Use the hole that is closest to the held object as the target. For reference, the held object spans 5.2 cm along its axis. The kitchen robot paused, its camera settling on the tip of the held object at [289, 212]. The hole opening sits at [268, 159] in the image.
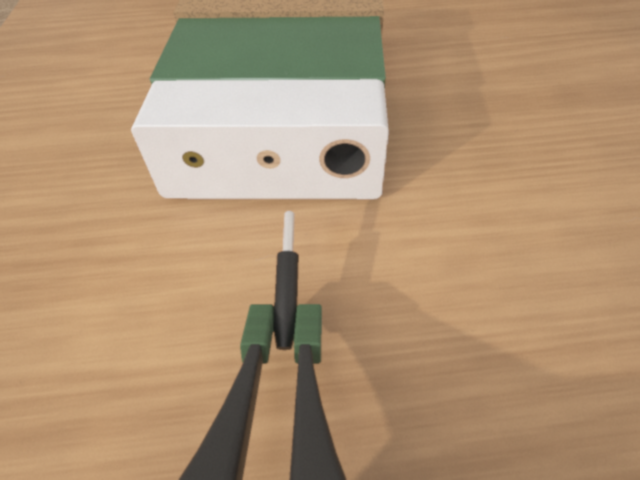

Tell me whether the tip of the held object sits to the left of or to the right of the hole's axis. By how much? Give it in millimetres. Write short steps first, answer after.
Tip at [289, 212], hole at [268, 159]
Gap along the axis ≈ 30.6 mm
Pushed straight in, it lands at [294, 160]
Its miss has a component of 26.2 px right
Scale that way ≈ 2.34 px/mm
Offset = 26.2 / 2.34 = 11.2 mm
Answer: 11.2 mm right
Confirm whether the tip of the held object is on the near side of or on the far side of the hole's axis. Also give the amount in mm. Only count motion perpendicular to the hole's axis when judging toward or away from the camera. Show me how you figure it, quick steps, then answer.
Tip at [289, 212], hole at [268, 159]
Gap along the axis ≈ 30.6 mm
Pushed straight in, it lands at [294, 160]
Its miss has a component of 3.5 px to the near side
Scale that way ≈ 1.76 px/mm
Offset = 3.5 / 1.76 = 2.0 mm
Answer: 2.0 mm to the near side
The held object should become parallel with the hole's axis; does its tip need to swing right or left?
Right
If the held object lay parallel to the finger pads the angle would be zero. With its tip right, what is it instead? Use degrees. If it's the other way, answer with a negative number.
0
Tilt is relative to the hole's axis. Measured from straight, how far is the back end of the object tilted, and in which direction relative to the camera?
12°, away from the camera
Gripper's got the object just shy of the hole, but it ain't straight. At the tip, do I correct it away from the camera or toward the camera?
Away
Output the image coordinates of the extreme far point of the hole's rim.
[268, 163]
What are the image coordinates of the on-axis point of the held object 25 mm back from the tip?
[287, 272]
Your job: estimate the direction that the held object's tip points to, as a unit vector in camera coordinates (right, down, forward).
[0.00, -0.90, 0.44]
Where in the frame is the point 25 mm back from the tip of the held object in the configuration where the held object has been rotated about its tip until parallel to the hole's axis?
[284, 265]
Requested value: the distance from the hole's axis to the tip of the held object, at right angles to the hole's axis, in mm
11.4
